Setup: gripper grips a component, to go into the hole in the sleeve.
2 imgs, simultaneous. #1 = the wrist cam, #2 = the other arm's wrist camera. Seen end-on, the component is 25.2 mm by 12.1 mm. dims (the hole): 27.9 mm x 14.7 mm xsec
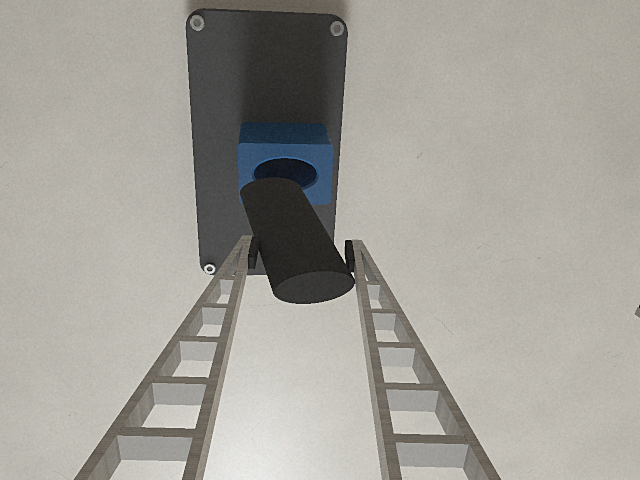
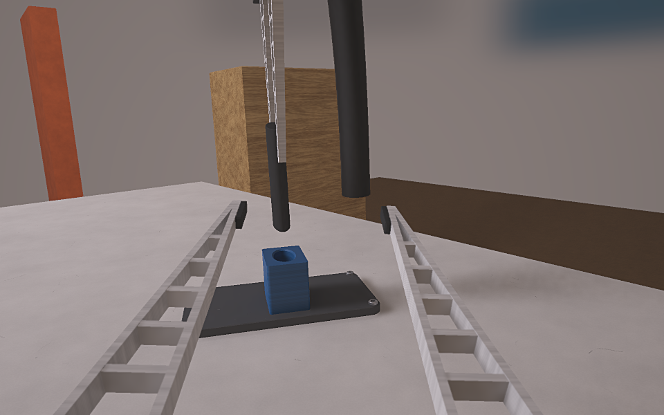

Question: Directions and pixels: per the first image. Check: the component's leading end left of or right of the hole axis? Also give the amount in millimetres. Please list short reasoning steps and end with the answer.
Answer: Tip at (270, 190), hole at (285, 174)
Gap along the axis ≈ 20.2 mm
Pushed straight in, it lands at (270, 173)
Its miss has a component of 15.6 px left
Scale that way ≈ 2.28 px/mm
Offset = 15.6 / 2.28 = 6.8 mm
=> left, 6.8 mm
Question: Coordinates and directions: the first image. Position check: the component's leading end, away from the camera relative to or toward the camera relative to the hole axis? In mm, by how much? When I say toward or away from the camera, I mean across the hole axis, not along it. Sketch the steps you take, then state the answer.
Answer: The first image: tip at (270, 190), hole at (285, 174)
The second image: tip at (281, 225), hole at (283, 255)
Let g be the gap along the axis, d the offset away from the first image's camera, and s the offset to the right in the first image
s ≈ -6.8 mm
In the first image it looks 5.8 mm out along the axis: 0.35 g + 0.94 d + 0.04 s = 5.8
In the second image it looks 21.3 mm out along the axis: 0.95 g - 0.06 d - 0.29 s = 21.3
Solving: g = 20.3 mm, d = -1.1 mm
=> toward, 1.1 mm
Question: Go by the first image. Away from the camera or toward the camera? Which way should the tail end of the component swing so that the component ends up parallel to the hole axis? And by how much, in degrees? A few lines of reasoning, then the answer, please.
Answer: Tip at (270, 190)
50 mm back along its center line: (298, 251)
If it were straight, that would be at (272, 248)
The difference has a component of 5.9 px away from the camera
At about 2.7 px/mm, that's 5.9 / 2.7 = 2.2 mm
Its tail end leans asin(2.2 / 50) = 3° that way, so its tip points toward the camera
=> toward, 3 deg
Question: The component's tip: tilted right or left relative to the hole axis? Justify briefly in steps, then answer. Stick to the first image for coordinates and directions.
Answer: Tip at (270, 190)
50 mm back along its center line: (298, 251)
If it were straight, that would be at (272, 248)
The difference has a component of 25.3 px right
At about 3.07 px/mm, that's 25.3 / 3.07 = 8.2 mm
Its tail end leans asin(8.2 / 50) = 9° that way, so its tip points left
=> left
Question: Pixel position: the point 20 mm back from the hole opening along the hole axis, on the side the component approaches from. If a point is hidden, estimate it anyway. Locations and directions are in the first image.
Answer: (287, 191)
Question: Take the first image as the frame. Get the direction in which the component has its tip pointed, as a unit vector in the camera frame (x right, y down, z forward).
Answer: [-0.26, -0.47, 0.84]
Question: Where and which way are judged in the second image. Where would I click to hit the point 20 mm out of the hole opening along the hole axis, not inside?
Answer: (282, 227)
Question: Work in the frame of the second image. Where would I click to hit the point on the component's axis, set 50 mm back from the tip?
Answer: (276, 157)
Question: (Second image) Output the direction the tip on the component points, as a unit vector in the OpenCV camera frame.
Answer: [0.03, 0.93, 0.37]
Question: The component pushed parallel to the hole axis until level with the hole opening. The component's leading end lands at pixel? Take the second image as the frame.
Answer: (283, 252)
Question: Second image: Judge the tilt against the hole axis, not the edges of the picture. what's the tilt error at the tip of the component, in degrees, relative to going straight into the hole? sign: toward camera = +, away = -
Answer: -10°
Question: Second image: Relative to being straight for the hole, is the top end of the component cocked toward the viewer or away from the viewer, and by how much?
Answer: Toward the viewer, 10°
